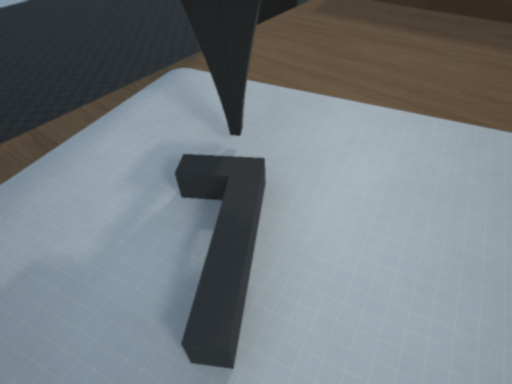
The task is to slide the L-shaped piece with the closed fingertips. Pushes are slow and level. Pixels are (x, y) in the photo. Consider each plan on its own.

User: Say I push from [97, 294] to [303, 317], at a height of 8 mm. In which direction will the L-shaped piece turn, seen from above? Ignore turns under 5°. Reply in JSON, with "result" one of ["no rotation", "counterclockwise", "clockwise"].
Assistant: {"result": "counterclockwise"}

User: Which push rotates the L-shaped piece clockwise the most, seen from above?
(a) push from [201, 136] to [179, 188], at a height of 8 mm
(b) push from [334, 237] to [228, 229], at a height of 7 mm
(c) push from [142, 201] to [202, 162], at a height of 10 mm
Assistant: (c)

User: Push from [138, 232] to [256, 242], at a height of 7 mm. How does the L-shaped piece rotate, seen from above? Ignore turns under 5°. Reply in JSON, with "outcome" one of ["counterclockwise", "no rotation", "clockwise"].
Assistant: {"outcome": "counterclockwise"}
